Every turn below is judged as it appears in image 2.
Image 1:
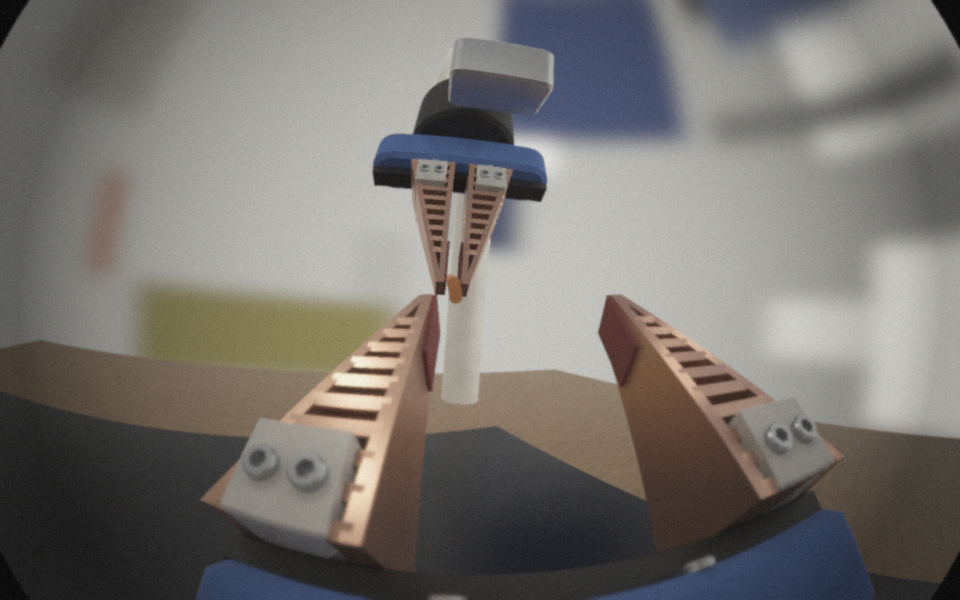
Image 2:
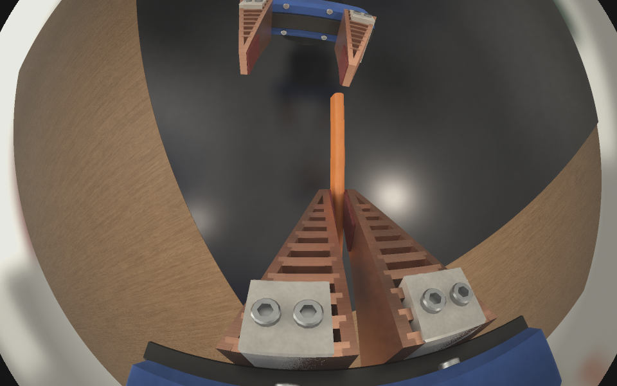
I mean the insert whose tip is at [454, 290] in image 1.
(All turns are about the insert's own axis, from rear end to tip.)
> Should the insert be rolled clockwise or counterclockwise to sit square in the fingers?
counterclockwise
